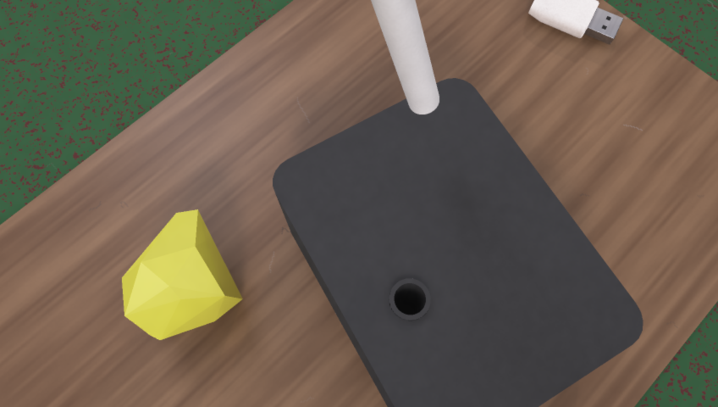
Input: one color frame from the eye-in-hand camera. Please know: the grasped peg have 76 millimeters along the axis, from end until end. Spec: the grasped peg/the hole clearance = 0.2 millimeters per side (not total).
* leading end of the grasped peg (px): (423, 100)
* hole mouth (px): (410, 298)
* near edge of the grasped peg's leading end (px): (420, 114)
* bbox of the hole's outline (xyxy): [394, 283, 425, 314]
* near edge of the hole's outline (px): (405, 314)
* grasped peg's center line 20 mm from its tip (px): (410, 57)
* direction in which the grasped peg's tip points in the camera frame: [0.26, 0.33, 0.91]
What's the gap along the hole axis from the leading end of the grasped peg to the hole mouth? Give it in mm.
Unclear from nearly end-on: about 18 to 35 mm. A side view would help.
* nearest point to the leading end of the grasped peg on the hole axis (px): (418, 281)
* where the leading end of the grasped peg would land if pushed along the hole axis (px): (415, 139)
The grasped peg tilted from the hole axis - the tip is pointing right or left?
right
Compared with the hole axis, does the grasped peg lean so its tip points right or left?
right
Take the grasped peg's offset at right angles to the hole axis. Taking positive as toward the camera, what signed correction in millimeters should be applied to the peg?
+48.2 mm
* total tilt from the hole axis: 15°
